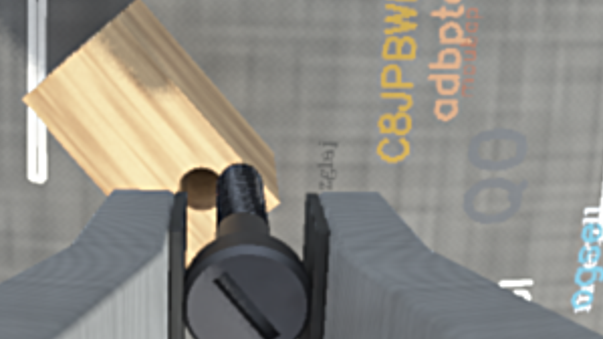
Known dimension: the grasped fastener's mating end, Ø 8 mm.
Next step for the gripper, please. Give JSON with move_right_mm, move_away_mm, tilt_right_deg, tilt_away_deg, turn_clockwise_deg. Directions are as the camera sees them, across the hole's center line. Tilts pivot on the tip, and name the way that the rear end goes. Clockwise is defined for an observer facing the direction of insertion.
{"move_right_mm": -6.8, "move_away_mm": 8.2, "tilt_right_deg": -1, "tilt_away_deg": 2, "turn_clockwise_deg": 0}

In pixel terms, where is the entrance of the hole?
[201, 189]

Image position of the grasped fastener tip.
[239, 183]

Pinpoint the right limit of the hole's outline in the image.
[225, 191]

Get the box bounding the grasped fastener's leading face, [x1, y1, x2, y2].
[217, 162, 262, 205]

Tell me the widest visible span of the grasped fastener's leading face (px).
46

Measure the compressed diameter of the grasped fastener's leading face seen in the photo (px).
43

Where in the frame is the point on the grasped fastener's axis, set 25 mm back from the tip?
[242, 233]

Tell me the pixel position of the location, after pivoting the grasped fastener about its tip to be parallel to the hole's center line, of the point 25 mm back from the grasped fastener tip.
[239, 238]

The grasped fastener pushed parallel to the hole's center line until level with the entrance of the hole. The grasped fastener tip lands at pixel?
[240, 151]

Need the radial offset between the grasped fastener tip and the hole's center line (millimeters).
10.6
